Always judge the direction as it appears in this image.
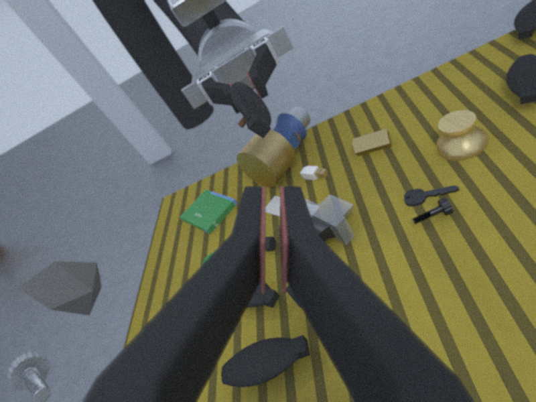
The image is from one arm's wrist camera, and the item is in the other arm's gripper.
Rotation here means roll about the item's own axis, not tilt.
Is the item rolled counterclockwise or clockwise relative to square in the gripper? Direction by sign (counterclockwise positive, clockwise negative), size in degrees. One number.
+24
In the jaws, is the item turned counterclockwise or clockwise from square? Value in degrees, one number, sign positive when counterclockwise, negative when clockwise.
+24
